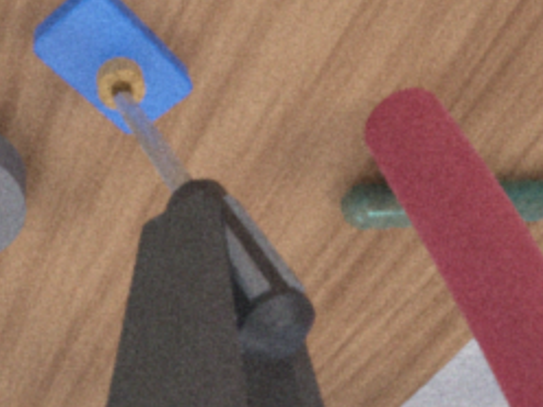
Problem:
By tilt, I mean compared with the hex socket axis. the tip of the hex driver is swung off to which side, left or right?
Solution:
left
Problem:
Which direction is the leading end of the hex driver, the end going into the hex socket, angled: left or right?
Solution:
left
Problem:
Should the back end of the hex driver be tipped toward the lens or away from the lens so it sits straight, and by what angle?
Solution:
Away from the lens, 8°
